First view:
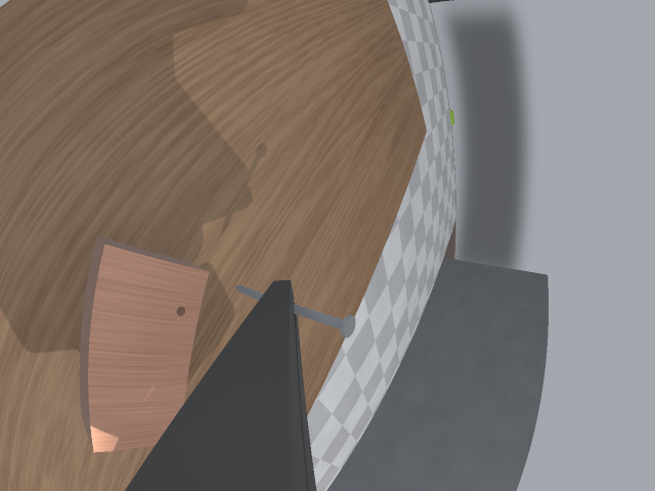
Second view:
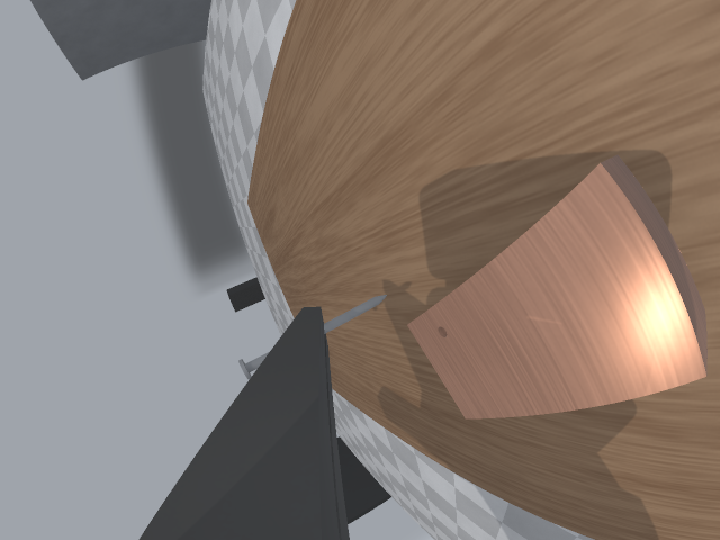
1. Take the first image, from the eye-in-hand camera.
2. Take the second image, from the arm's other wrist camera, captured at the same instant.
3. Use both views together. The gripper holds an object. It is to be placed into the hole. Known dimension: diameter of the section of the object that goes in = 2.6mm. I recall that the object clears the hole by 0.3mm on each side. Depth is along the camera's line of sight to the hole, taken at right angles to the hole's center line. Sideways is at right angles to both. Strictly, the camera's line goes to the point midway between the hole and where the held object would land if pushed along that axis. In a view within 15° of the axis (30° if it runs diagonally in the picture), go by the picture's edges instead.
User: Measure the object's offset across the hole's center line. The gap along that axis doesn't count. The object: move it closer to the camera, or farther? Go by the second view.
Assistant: Closer
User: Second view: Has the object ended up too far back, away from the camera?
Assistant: Yes
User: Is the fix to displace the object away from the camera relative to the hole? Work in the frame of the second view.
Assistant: No
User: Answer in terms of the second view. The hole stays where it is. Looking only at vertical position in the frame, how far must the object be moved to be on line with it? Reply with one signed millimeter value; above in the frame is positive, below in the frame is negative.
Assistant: -18 mm
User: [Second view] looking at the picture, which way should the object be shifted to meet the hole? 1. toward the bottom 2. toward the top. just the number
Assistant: 1
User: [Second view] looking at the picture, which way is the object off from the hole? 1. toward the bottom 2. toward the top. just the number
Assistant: 2
